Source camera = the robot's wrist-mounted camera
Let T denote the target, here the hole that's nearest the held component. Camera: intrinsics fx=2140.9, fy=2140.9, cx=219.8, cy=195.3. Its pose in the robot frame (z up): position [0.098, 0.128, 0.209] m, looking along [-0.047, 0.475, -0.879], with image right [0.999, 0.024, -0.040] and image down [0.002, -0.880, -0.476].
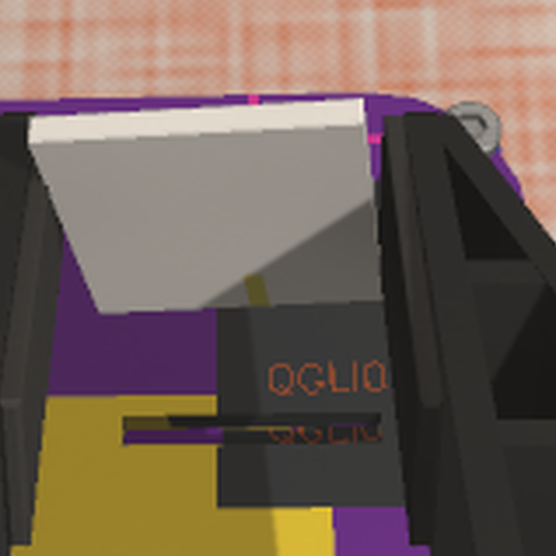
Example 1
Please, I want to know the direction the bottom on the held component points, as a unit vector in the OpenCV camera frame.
[0.11, 0.43, 0.89]

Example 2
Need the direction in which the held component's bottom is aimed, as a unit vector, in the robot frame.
[0.07, 0.05, -1.00]

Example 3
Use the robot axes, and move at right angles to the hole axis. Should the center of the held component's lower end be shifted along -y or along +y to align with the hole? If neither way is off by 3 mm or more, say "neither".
neither

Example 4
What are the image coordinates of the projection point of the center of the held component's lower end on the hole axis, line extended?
(241, 296)

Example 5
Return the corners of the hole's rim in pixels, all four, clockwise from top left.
(122, 415), (381, 411), (382, 442), (121, 446)

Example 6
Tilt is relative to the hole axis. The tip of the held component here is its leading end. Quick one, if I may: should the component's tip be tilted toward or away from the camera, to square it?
Toward

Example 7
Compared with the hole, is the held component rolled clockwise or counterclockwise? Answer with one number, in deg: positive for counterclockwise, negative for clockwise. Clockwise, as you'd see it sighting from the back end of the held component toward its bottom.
0

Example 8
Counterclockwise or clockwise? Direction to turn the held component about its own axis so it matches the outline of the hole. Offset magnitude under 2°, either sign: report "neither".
neither

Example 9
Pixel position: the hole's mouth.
(251, 429)

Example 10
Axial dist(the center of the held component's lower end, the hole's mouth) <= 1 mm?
no

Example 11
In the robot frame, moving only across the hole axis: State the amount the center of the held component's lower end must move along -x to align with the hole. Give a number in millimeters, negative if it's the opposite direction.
-0.1

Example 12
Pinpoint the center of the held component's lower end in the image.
(240, 296)

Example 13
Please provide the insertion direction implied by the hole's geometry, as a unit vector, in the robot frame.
[0.00, 0.00, -1.00]

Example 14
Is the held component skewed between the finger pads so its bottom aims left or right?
right

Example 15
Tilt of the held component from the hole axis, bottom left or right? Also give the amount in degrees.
right, 4°
